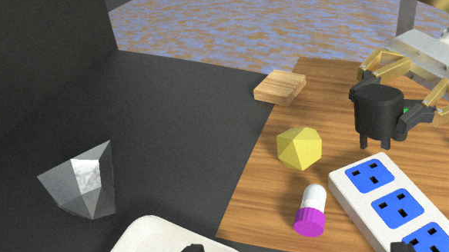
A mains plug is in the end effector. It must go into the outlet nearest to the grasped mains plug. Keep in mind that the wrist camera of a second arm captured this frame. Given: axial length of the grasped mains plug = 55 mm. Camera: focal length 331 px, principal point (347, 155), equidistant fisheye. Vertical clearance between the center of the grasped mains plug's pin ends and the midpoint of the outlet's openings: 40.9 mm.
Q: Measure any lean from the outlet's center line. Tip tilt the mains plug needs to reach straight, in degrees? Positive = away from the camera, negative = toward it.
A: +9°

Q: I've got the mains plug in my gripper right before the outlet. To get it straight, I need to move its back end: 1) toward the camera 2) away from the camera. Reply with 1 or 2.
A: 1

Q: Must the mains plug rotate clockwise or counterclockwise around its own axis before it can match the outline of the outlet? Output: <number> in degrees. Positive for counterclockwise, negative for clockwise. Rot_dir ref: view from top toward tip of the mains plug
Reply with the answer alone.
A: -18

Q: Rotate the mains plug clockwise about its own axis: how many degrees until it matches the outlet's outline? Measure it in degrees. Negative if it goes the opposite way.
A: 18

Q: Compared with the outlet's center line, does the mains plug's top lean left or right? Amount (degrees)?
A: 7 degrees left

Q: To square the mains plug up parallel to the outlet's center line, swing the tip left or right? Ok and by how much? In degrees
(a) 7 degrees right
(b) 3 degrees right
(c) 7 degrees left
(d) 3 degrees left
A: c

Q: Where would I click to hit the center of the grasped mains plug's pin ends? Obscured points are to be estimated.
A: (378, 145)

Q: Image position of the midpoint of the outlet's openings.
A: (369, 175)

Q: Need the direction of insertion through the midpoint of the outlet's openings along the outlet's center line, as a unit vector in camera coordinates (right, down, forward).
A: [-0.05, 0.72, 0.69]

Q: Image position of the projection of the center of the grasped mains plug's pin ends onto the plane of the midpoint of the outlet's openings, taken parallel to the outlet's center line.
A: (374, 175)

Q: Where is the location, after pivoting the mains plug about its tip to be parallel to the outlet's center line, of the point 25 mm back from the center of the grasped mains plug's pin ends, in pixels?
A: (382, 125)
